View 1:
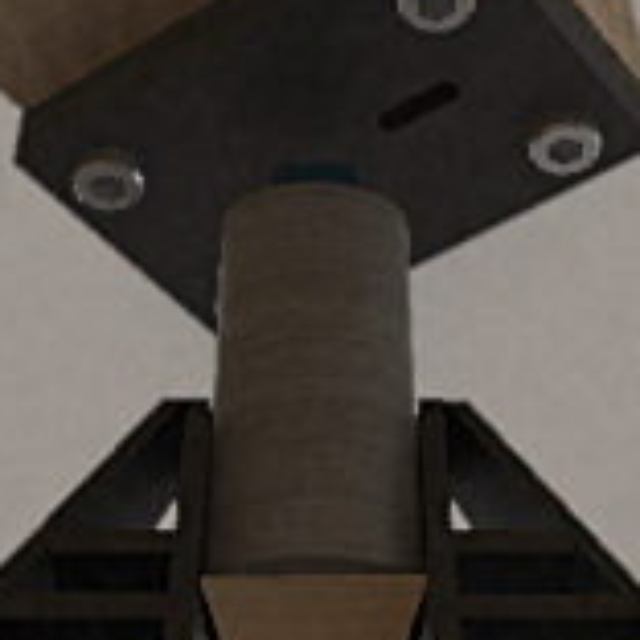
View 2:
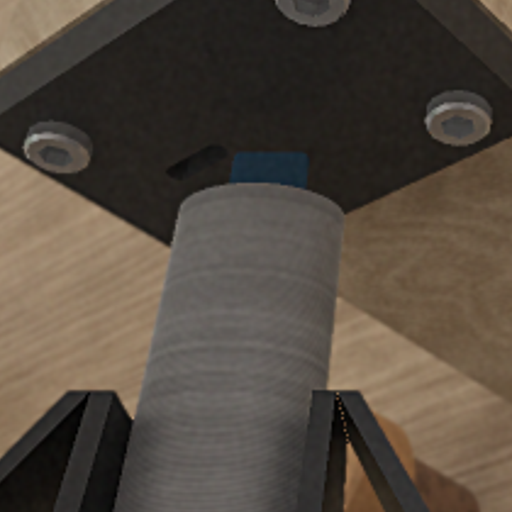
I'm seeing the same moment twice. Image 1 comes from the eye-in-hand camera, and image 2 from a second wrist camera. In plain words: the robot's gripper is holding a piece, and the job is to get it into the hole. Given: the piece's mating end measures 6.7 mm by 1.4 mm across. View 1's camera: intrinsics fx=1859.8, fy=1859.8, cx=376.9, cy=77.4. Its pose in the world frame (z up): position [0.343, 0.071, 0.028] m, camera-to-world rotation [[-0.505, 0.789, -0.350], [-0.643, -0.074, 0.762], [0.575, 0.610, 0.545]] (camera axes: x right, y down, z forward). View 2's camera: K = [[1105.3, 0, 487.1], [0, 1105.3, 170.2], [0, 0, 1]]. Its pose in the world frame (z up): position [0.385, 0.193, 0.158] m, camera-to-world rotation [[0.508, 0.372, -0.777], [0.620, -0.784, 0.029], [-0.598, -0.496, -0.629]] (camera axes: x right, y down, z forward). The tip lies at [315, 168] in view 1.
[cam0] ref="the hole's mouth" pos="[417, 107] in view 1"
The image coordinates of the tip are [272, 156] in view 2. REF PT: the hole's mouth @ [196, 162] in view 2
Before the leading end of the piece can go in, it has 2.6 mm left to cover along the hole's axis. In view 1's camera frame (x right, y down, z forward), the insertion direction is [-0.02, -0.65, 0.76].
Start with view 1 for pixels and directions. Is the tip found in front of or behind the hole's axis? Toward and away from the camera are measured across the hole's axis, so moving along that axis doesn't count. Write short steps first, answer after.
View 1: tip at [315, 168], hole at [417, 107]
View 2: tip at [272, 156], hole at [196, 162]
Let g be the gap along the axis, d the offset away from view 1's camera, and s the offset to the right in view 1
s ≈ -8.1 mm
In view 1 it looks 4.3 mm out along the axis: 0.67 g + 0.74 d + 0.03 s = 4.3
In view 2 it looks -1.8 mm out along the axis: 0.8 g - 0.56 d + 0.22 s = -1.8
Solving: g = 2.6 mm, d = 3.8 mm
Answer: behind
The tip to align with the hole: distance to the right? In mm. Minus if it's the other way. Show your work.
Tip at [315, 168], hole at [417, 107]
Gap along the axis ≈ 2.6 mm
Pushed straight in, it lands at [315, 145]
Its miss has a component of 103.1 px to the left
Scale that way ≈ 12.7 px/mm
Offset = 103.1 / 12.7 = 8.1 mm
Answer: +8.1
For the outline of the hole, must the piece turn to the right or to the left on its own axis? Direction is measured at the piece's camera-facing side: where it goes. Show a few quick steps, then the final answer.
Across its tip, its midline runs from [273, 168] to [356, 168]
Matched to the hole, that would run from [281, 186] to [349, 150]
So it's rolled about 37° to the right
Answer: left
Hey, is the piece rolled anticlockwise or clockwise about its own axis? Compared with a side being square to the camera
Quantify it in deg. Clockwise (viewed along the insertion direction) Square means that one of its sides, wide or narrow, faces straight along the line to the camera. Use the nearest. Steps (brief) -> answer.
Across its tip, its midline runs from [273, 168] to [356, 168]
Square to the camera, that would run from [273, 168] to [356, 168]
So it's rolled about 0°
Answer: 0°
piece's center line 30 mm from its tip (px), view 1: [314, 481]
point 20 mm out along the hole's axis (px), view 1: [428, 297]
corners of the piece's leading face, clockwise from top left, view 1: [273, 161], [357, 161], [356, 174], [273, 174]
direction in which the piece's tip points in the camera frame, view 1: [-0.02, -0.65, 0.76]
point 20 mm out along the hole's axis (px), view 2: [155, 355]
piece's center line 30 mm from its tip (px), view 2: [219, 484]
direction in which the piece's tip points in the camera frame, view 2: [0.01, -0.79, 0.62]
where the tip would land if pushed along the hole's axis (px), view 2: [275, 134]
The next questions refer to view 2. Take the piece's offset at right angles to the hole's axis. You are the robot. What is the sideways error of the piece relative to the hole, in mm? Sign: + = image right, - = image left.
+6.4 mm
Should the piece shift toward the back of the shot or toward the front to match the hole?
Toward the back
